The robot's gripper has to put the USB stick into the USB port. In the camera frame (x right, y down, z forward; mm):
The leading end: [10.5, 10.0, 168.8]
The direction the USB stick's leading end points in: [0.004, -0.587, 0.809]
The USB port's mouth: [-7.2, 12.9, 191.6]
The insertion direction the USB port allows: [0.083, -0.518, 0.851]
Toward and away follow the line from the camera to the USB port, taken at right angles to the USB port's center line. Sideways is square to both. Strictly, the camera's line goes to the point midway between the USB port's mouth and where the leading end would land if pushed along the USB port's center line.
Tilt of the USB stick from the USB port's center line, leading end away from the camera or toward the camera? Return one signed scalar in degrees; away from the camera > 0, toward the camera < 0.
-4
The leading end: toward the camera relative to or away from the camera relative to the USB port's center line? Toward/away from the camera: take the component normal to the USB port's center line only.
toward
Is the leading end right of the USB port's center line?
yes
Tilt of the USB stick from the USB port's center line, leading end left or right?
left
